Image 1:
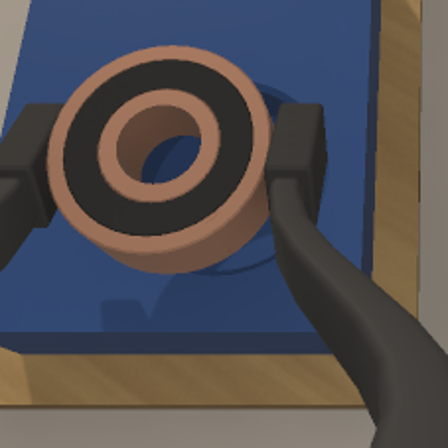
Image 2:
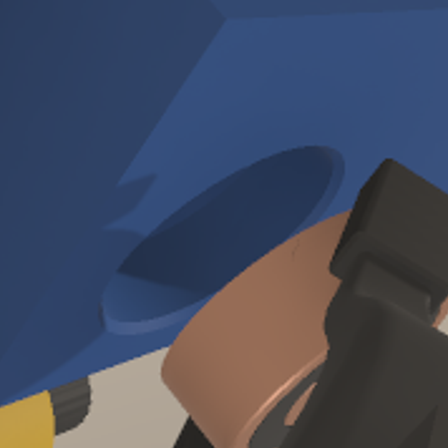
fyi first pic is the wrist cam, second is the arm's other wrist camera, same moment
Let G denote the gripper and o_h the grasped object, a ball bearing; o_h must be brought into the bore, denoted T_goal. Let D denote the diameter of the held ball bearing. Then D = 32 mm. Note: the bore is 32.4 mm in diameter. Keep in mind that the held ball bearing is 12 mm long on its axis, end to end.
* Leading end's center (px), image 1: (180,171)
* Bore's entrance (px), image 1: (226,173)
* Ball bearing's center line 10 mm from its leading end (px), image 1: (163,149)
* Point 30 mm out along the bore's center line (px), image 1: (181,104)
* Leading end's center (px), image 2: (283,297)
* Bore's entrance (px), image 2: (229,241)
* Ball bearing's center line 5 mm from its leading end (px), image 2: (309,329)
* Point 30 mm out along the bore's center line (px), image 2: (381,427)
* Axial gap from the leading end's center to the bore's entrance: 11.6 mm
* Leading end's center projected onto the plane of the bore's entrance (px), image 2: (224,224)
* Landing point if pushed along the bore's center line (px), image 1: (198,194)
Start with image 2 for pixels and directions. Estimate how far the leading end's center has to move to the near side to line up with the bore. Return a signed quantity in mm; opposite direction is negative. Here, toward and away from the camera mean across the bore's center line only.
-5.5
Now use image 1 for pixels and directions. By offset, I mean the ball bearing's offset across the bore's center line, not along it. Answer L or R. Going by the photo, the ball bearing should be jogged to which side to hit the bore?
R
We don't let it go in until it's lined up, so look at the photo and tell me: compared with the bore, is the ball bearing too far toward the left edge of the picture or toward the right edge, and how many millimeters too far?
Toward the left edge, 4.3 mm
